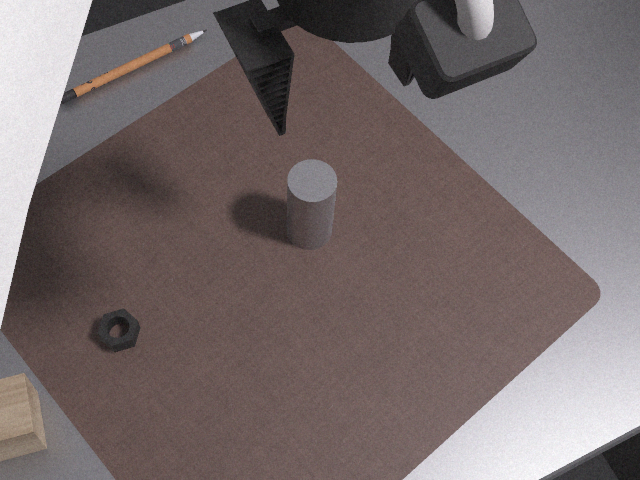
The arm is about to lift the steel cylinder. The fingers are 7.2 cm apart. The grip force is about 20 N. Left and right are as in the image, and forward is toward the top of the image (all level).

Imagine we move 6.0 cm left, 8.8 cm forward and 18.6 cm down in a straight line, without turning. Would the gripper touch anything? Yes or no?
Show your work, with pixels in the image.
Path of the gripper's tip: [338, 97] to [244, 148]
Height above the table: 22.6 cm to 4.0 cm
Nothing is in the way.
Answer: No
